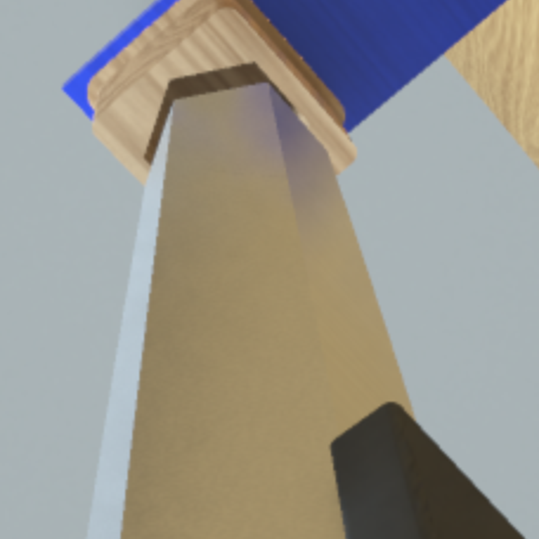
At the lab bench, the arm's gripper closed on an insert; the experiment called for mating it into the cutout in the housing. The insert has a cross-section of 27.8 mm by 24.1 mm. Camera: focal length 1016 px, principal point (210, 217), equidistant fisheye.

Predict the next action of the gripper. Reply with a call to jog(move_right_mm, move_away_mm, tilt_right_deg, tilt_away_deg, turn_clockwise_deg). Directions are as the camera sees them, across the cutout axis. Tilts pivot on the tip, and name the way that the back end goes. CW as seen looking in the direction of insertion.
jog(-0.4, 1.2, 3, 1, 0)
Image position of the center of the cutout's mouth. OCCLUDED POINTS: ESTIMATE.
(226, 140)
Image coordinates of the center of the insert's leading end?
(235, 167)
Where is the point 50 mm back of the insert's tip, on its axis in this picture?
(246, 324)
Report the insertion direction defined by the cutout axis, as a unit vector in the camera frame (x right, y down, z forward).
[-0.06, -0.37, 0.93]
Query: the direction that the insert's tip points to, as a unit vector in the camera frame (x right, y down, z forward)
[0.00, -0.37, 0.93]
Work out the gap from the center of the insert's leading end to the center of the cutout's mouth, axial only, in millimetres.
17.1 mm
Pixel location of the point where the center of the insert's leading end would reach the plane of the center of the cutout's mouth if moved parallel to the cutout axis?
(227, 133)
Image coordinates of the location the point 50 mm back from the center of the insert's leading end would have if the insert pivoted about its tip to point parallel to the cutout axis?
(276, 324)
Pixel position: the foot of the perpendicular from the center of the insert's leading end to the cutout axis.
(235, 175)
